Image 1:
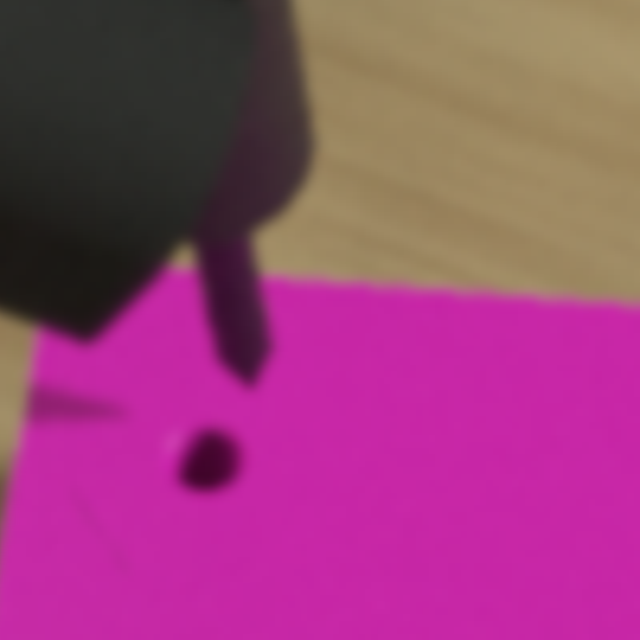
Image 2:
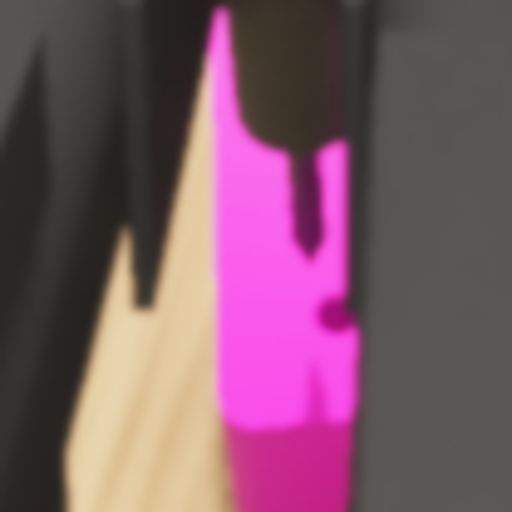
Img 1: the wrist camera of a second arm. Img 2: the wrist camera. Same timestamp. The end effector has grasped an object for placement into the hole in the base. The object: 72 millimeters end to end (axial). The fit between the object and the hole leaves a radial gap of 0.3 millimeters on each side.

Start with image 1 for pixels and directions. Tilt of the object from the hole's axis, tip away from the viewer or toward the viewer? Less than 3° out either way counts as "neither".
neither
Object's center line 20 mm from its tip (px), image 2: (302, 136)
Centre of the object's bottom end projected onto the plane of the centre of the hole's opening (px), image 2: (312, 290)

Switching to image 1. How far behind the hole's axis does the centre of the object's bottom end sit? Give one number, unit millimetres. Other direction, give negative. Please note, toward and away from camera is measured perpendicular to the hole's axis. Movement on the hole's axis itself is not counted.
1

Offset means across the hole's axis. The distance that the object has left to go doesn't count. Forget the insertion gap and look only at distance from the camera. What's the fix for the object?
Move it toward the camera.
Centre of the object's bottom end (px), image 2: (311, 263)
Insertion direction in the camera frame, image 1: [0.03, 0.47, 0.88]
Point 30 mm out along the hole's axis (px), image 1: (142, 179)
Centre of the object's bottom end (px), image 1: (251, 387)
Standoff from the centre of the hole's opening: 5 mm
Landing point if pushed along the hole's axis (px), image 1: (259, 427)
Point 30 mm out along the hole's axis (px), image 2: (326, 123)
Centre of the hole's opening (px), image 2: (336, 314)
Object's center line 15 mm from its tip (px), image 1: (223, 249)
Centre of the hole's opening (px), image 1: (205, 458)
